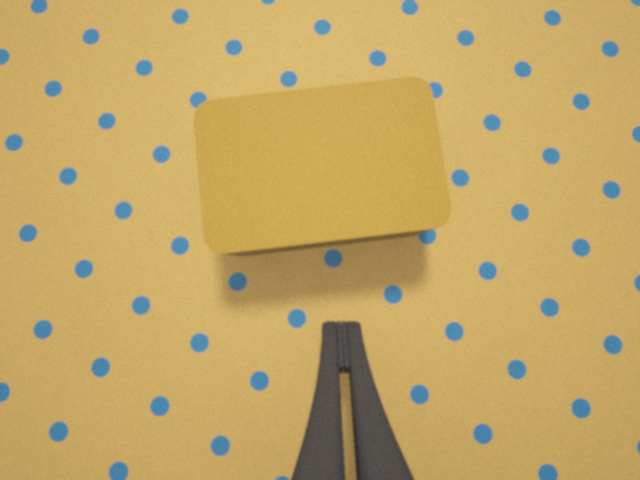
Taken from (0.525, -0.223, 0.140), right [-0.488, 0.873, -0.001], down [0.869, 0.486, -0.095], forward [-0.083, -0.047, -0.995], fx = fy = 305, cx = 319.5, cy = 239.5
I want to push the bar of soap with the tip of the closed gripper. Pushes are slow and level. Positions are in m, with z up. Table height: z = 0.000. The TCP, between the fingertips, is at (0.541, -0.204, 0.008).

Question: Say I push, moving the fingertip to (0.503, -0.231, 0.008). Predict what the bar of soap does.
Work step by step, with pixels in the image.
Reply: The push goes from (341, 324) to (327, 217).
In the image, it goes mostly up.
The center of mass is at (320, 173). Projected to the push's height, it's at (320, 178).
The push's line passes through the center of mass.
Pushing up, through the center of mass, slides it with almost no turn.
Answer: It slides along with almost no turn.

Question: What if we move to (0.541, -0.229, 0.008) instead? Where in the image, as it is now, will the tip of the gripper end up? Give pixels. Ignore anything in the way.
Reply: (289, 294)

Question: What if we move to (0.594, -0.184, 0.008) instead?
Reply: (320, 464)
